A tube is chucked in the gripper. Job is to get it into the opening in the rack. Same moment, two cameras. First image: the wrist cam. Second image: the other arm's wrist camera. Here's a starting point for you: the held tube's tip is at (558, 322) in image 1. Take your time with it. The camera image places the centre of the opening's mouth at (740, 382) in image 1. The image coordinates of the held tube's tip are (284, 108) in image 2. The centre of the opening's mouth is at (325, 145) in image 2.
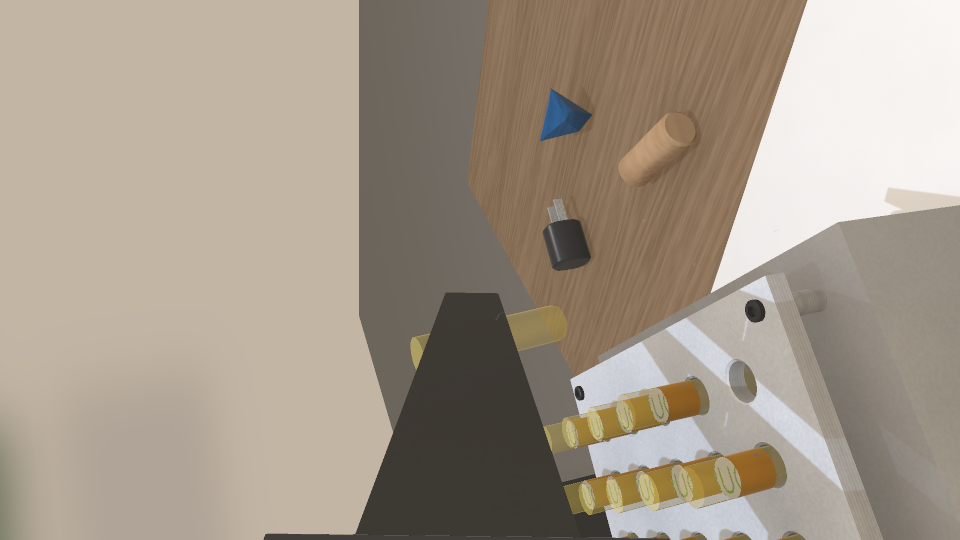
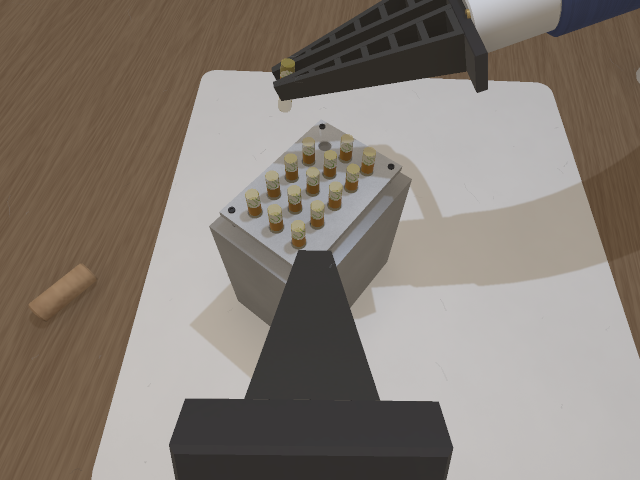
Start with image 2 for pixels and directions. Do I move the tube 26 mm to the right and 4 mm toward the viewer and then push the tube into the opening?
Not yet. Swing the tube's tail end 7 degrees to the left, pivoting on its tip. Then make that move, and guide it straight in.
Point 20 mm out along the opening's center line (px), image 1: (658, 400)
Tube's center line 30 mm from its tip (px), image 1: (434, 352)
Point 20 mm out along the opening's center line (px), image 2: (325, 124)
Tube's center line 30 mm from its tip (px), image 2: (287, 68)
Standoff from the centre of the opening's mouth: 31 mm
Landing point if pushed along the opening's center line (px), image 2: (287, 142)
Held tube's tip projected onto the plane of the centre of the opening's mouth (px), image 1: (675, 302)

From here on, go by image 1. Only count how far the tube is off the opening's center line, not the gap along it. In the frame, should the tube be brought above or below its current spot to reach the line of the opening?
Below

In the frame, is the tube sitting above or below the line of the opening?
Above

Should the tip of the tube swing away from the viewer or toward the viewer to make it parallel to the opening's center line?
Toward

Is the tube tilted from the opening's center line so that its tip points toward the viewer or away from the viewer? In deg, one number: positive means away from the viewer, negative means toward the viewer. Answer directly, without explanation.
5
